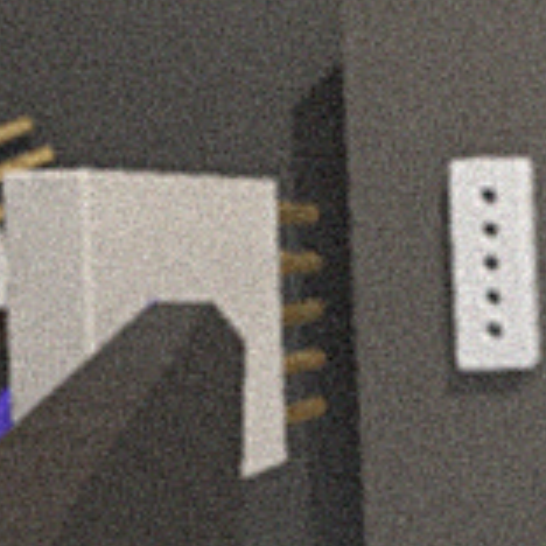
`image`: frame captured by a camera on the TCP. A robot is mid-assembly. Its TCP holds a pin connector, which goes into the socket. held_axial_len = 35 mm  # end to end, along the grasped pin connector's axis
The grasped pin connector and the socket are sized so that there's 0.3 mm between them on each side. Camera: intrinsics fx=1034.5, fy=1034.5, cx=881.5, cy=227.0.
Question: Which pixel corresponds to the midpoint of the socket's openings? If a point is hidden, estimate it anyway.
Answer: (489, 264)

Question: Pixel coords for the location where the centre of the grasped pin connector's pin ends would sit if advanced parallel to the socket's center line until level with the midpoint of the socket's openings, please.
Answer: (483, 277)

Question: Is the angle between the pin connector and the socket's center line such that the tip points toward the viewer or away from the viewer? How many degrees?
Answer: 0°

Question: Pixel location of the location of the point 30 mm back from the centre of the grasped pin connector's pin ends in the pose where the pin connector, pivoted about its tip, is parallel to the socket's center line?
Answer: (97, 351)

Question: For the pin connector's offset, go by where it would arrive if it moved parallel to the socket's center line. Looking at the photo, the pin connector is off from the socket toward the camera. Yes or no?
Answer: No

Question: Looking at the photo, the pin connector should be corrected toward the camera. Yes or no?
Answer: Yes

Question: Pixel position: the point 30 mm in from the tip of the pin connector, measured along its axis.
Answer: (99, 347)

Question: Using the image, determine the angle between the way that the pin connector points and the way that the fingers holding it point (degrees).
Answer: 48°

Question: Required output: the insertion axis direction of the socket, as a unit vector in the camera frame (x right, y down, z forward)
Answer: [0.00, -0.02, 1.00]

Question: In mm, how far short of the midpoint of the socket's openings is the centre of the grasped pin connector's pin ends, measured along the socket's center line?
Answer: 46.6 mm

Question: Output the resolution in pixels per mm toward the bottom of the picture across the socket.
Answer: 6.7

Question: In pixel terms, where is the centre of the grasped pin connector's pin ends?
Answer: (313, 310)
